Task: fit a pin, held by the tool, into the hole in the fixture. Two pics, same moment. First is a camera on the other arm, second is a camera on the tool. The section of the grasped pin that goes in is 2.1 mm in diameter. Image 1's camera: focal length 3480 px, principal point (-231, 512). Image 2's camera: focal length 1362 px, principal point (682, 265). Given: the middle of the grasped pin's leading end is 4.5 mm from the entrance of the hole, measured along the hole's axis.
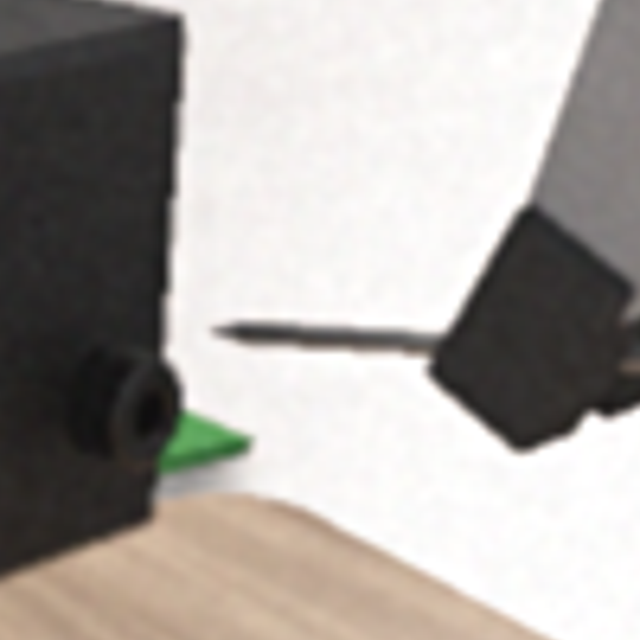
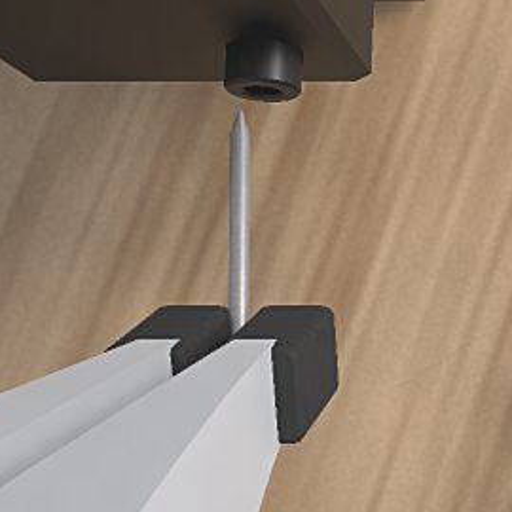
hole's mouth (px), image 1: (153, 414)
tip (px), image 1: (207, 330)
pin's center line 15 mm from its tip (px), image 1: (384, 341)
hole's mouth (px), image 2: (262, 92)
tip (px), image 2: (240, 109)
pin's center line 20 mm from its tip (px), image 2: (239, 277)
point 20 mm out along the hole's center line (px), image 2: (253, 258)
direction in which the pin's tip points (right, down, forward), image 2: [-0.10, -0.94, 0.33]
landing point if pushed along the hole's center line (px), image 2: (242, 71)
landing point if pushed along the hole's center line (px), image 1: (160, 317)
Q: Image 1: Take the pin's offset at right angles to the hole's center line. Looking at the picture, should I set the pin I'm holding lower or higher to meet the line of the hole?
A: lower
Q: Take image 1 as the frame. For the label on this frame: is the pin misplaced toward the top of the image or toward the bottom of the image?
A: Top
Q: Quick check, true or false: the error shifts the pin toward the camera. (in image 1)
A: True
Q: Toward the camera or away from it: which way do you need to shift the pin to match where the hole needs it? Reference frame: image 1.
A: Away
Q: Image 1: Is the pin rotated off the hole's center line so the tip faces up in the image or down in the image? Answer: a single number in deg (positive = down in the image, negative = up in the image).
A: +11
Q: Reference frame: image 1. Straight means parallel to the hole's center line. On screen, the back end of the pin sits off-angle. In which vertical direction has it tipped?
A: Up
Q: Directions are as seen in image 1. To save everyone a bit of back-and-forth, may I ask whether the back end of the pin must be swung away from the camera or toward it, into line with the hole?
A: Toward
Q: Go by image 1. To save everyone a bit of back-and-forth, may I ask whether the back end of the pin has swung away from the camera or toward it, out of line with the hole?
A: Away
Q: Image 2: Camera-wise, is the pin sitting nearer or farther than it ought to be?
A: nearer
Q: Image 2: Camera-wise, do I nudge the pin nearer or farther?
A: farther
